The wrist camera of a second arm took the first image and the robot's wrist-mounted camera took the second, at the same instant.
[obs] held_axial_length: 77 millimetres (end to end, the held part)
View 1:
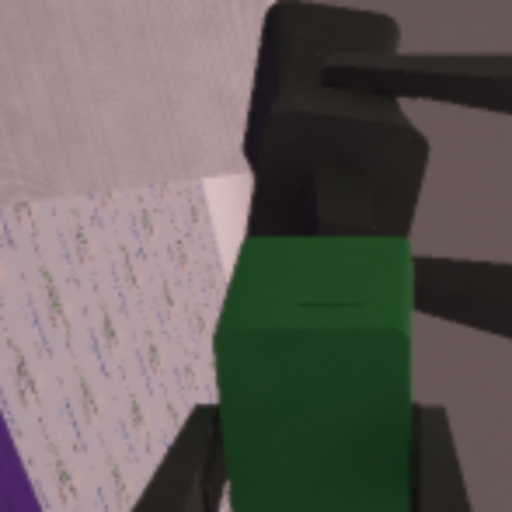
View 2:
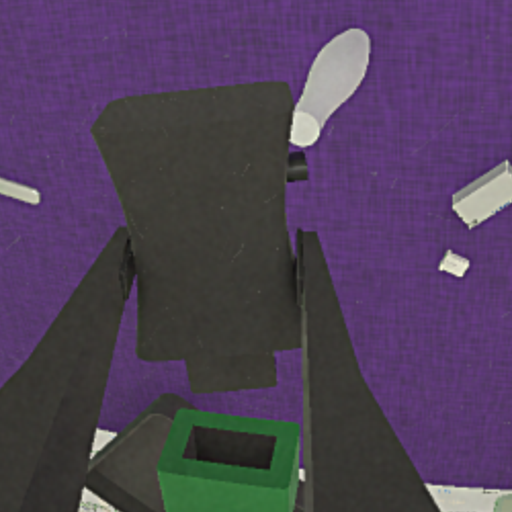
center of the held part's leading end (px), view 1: (335, 275)
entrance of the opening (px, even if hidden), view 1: (329, 346)
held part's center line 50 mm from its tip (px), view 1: (324, 145)
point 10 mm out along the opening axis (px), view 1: (333, 315)
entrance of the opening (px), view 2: (230, 447)
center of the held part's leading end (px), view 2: (234, 379)
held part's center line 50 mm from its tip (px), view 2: (209, 213)
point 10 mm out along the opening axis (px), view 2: (228, 425)
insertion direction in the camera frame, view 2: [0.01, 0.91, 0.41]
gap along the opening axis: 28.6 mm
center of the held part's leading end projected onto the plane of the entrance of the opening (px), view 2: (238, 445)
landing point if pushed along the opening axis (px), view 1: (323, 359)
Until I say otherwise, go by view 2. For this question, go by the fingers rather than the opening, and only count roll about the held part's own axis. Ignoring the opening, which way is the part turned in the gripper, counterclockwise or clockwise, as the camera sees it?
It's turned counterclockwise in the gripper.
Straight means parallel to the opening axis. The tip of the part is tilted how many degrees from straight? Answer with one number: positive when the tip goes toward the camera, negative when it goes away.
+8°
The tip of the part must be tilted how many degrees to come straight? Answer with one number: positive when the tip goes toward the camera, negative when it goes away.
-8°
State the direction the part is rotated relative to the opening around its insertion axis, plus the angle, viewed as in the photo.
counterclockwise, 12°
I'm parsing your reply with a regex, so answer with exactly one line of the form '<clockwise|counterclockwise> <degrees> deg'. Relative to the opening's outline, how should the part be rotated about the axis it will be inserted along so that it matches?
clockwise 12 deg
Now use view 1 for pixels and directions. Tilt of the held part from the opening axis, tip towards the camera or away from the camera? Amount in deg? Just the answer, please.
away, 5°
